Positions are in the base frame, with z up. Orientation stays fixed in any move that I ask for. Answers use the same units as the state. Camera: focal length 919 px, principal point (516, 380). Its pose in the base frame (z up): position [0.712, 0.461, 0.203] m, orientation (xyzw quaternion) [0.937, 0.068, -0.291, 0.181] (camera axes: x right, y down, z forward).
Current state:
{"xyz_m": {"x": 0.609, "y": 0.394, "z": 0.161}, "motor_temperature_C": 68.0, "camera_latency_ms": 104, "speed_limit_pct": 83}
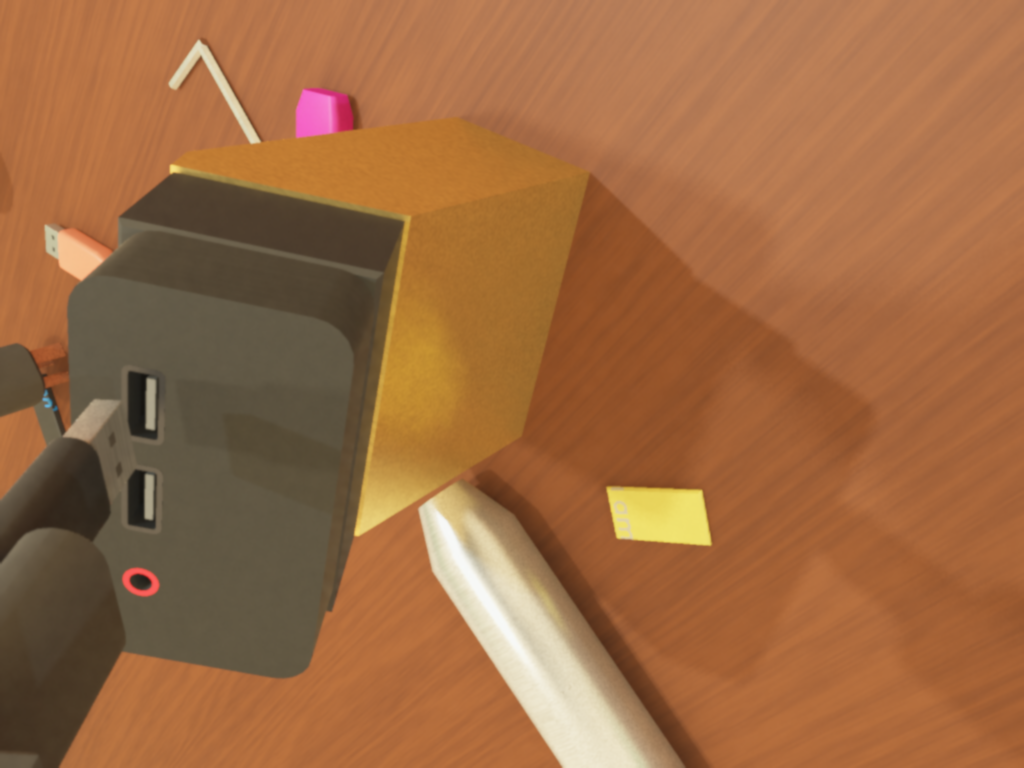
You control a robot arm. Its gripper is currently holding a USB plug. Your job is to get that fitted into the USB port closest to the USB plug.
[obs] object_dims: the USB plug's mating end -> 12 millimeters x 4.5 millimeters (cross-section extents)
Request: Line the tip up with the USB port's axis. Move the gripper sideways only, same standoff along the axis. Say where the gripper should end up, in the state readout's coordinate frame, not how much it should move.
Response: {"x": 0.610, "y": 0.394, "z": 0.161}
